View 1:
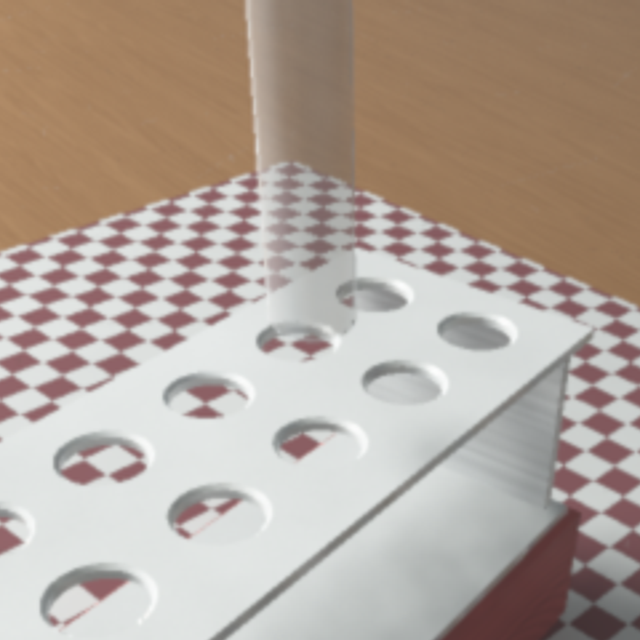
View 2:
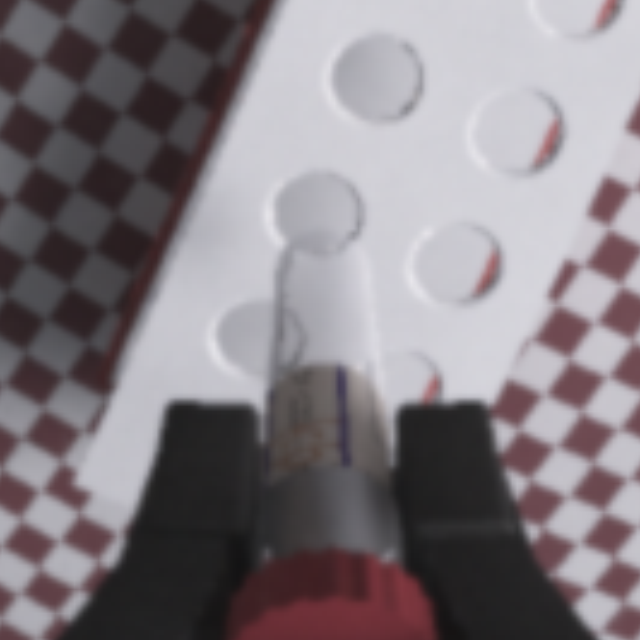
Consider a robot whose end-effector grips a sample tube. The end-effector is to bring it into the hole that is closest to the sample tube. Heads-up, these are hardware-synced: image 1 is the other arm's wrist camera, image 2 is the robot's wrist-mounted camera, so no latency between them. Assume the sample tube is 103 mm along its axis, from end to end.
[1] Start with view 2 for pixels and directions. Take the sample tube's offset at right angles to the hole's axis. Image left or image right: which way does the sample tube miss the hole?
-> Image right

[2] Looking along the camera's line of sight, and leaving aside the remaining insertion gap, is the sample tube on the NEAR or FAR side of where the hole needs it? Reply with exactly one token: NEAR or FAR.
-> FAR
